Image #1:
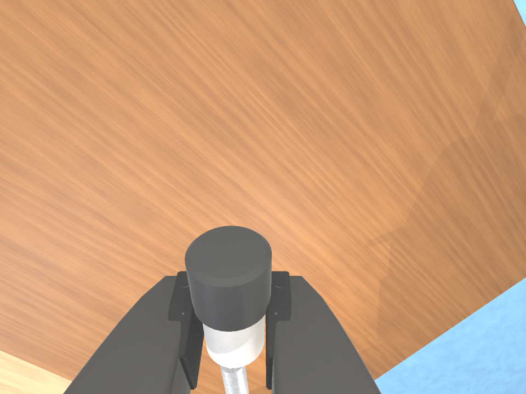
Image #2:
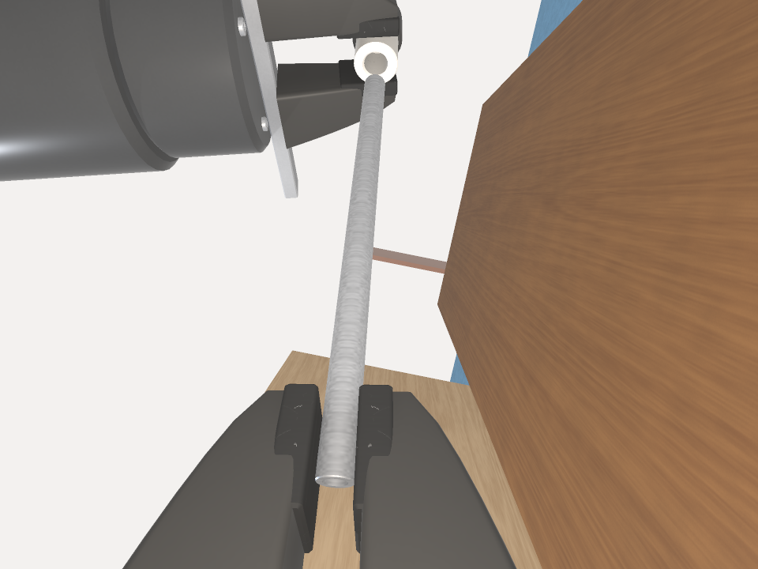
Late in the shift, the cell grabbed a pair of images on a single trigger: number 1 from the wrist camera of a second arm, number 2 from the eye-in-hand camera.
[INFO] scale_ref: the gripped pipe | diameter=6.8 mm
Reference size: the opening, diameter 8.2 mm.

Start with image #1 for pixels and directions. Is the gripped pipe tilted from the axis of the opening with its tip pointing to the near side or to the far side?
far side
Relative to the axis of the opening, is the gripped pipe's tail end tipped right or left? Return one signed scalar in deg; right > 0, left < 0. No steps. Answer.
+3
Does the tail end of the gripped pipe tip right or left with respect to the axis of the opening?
right
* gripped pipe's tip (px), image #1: (232, 361)
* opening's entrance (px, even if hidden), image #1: (235, 340)
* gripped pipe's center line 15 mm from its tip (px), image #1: (236, 389)
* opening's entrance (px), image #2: (375, 64)
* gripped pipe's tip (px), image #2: (374, 84)
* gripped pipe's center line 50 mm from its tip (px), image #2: (365, 181)
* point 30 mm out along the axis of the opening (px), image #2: (373, 117)
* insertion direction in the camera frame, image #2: [0.03, -0.81, 0.58]
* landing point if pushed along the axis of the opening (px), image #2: (375, 68)
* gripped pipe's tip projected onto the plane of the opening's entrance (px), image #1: (230, 340)
